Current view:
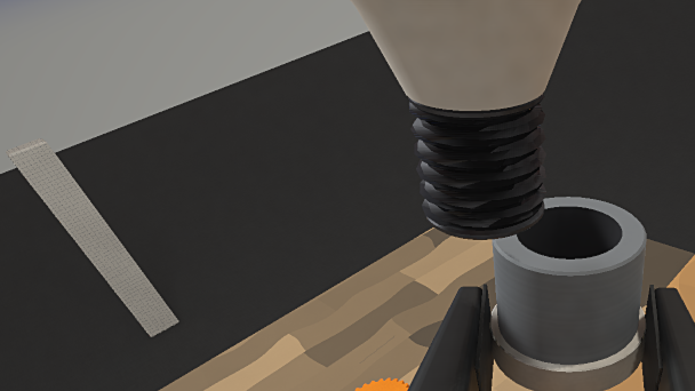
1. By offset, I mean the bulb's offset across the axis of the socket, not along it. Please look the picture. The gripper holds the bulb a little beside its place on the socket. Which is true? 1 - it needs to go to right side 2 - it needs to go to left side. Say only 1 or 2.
1
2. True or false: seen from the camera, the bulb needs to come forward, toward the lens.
False
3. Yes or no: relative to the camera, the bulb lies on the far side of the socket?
No
